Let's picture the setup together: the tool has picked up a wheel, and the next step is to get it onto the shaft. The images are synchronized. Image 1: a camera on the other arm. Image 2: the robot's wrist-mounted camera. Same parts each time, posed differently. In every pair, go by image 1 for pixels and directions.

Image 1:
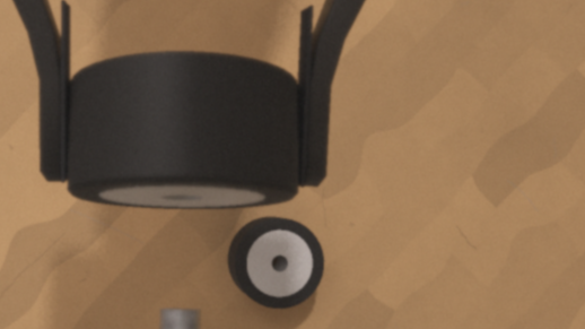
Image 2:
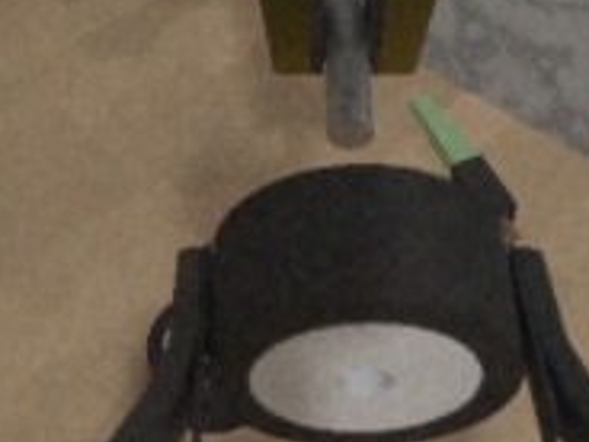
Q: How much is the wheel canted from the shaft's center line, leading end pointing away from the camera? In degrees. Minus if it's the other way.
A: 0

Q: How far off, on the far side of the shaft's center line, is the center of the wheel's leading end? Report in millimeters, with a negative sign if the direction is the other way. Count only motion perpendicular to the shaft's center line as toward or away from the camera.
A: 0

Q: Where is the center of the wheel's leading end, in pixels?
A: [182, 197]

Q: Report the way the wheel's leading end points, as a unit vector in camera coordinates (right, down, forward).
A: [-0.02, 0.99, -0.13]

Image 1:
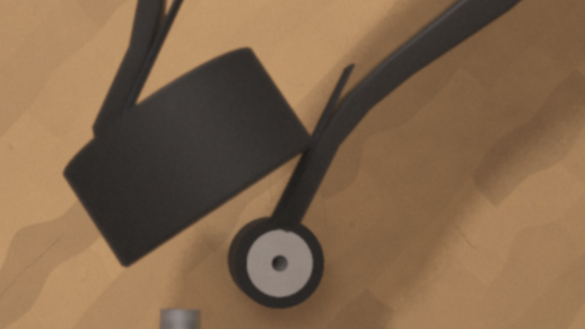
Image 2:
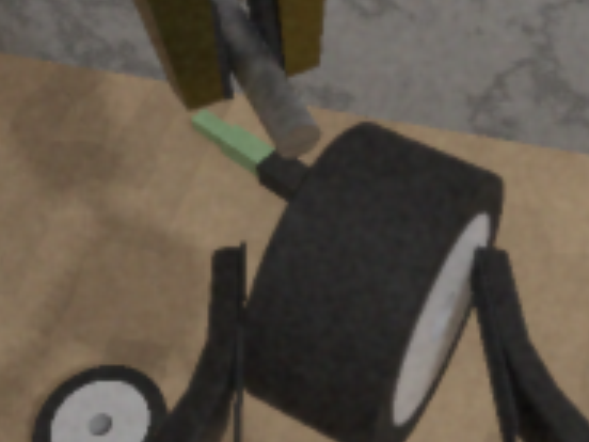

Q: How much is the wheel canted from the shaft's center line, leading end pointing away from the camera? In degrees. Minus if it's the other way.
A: 5

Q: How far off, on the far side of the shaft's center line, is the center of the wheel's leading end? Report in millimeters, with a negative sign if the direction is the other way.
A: 2

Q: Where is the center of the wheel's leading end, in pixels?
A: [219, 207]

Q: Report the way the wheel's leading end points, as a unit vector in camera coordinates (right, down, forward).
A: [0.55, 0.83, -0.06]

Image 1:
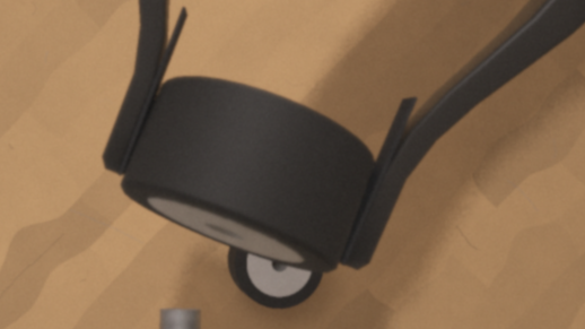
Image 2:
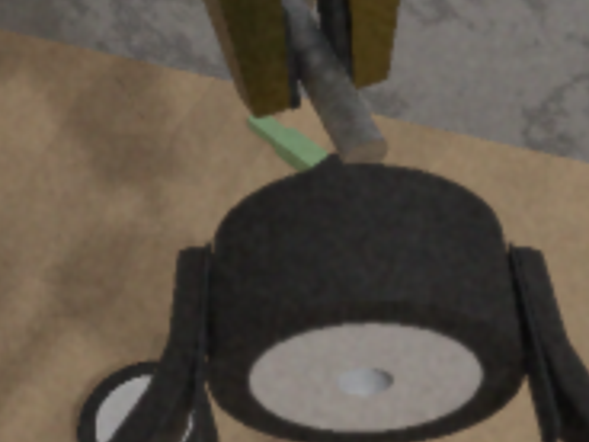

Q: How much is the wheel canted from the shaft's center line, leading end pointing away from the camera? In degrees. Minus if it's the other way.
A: -3

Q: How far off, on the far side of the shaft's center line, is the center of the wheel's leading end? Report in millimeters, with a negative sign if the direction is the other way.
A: 1

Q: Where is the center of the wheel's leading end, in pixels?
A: [224, 231]

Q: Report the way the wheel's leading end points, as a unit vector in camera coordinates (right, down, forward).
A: [-0.37, 0.92, -0.15]

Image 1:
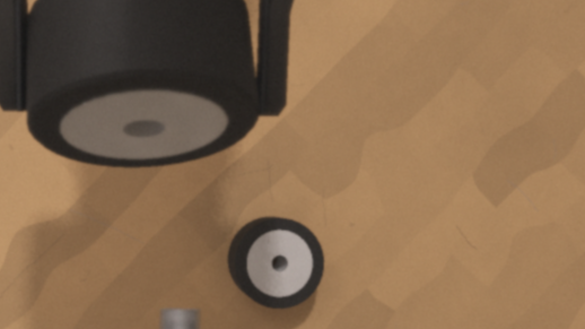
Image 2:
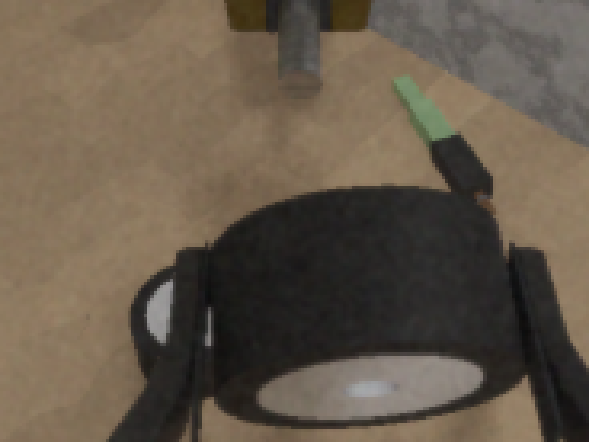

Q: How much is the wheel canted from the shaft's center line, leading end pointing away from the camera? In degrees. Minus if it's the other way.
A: -11

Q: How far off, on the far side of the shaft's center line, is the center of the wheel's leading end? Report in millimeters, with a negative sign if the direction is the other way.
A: -3

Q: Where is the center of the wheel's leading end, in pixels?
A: [144, 128]

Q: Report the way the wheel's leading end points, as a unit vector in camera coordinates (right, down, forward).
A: [0.06, 0.95, -0.31]
